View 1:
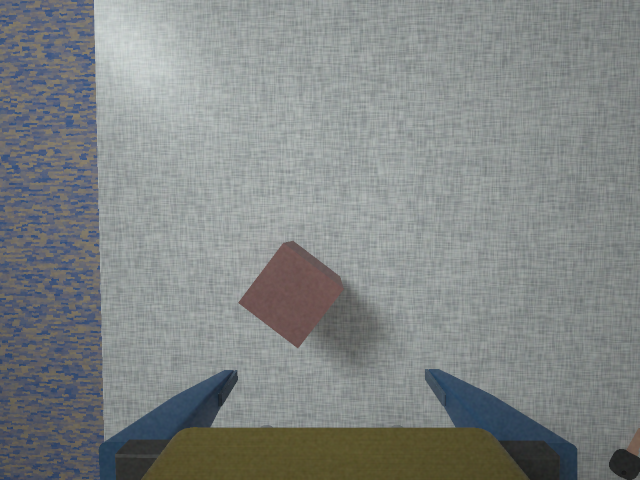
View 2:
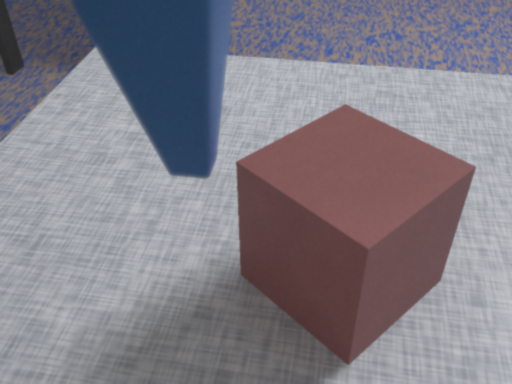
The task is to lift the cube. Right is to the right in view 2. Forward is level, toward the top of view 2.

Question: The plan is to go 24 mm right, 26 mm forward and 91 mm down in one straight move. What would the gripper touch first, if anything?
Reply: Nothing
